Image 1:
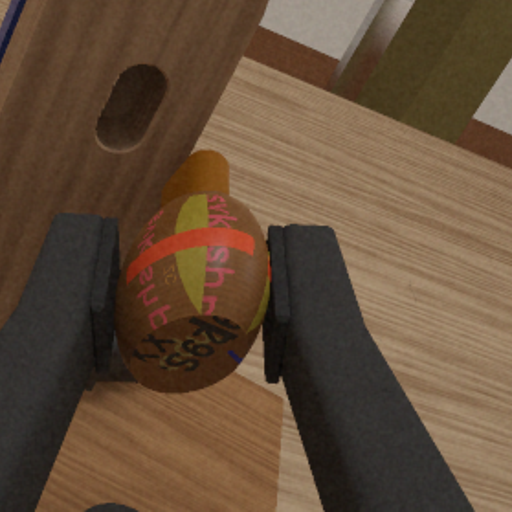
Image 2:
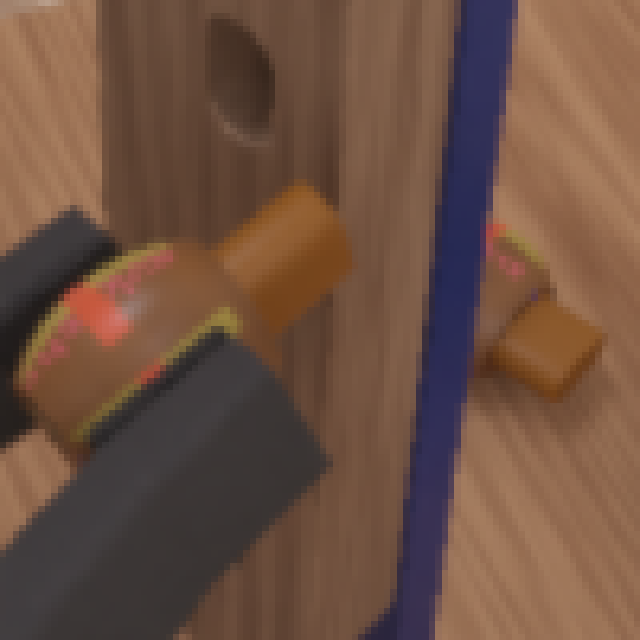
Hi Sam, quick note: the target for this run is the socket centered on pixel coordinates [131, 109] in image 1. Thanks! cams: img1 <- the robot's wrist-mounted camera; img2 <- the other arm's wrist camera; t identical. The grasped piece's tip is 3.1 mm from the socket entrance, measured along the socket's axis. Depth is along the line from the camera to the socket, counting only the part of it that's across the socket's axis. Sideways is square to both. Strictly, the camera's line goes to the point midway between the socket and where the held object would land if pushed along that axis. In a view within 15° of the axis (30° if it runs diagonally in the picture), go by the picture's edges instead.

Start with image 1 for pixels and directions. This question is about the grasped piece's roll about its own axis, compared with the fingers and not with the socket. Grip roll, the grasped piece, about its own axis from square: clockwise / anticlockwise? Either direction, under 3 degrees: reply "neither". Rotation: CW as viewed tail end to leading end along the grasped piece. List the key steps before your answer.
Across its leading end, its midline runs from x=177, y=169 to x=211, y=186
Square in the fingers, that would run from x=174, y=177 to x=215, y=179
So it's rolled about 30° clockwise
Final answer: clockwise
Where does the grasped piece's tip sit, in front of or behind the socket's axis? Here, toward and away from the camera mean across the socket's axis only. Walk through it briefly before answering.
Image 1: leading end at x=194, y=178, socket at x=131, y=109
Image 2: leading end at x=327, y=225, socket at x=238, y=83
Let g be the gap along the axis, d the offset away from image 1's camera, and s the offset to the right in image 1
s ≈ 5.5 mm
In image 1 it looks 14.4 mm out along the axis: 0.5 g + 0.86 d - 0.04 s = 14.4
In image 2 it looks 2.0 mm out along the axis: 0.87 g + 0.13 d - 0.48 s = 2.0
Solving: g = 3.1 mm, d = 15.2 mm
Final answer: behind
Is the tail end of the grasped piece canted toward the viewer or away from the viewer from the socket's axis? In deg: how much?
5 degrees away
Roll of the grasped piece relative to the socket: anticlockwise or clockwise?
clockwise
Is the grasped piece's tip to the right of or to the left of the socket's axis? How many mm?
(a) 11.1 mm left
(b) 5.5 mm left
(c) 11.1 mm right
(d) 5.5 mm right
d
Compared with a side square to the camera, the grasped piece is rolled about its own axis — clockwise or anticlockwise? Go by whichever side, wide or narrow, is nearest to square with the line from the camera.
clockwise
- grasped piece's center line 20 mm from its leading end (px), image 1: x=190, y=275
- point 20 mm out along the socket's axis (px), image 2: x=94, y=199
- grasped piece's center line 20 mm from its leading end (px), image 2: x=168, y=356
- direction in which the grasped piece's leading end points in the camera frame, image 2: [0.75, -0.63, 0.22]
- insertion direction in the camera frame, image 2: [0.63, -0.58, 0.52]
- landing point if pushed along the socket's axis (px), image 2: x=347, y=207
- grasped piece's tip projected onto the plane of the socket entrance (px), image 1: x=190, y=168
